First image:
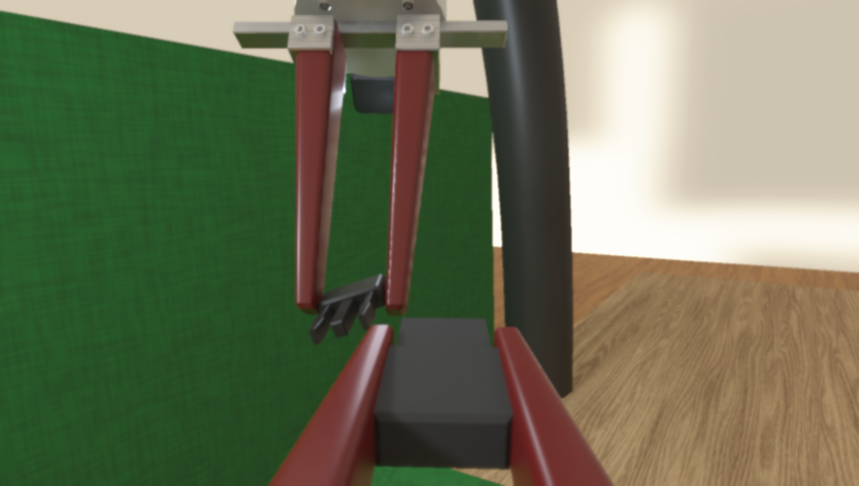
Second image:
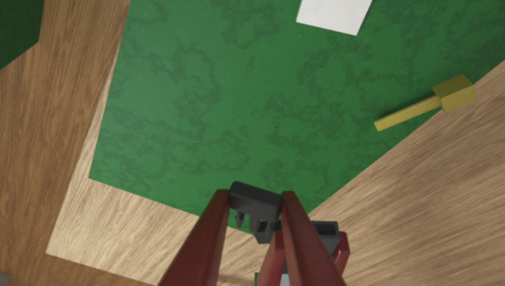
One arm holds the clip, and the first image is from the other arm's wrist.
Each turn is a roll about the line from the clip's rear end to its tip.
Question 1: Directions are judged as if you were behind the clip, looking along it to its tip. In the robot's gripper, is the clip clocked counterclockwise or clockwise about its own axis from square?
Clockwise
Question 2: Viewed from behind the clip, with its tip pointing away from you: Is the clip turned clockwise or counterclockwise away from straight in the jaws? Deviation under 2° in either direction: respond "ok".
Clockwise
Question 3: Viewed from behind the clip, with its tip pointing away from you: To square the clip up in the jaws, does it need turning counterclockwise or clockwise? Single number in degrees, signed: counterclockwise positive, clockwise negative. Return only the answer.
18.7
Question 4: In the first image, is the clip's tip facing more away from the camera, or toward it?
Toward
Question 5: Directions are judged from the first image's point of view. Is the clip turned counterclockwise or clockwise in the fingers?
Counterclockwise
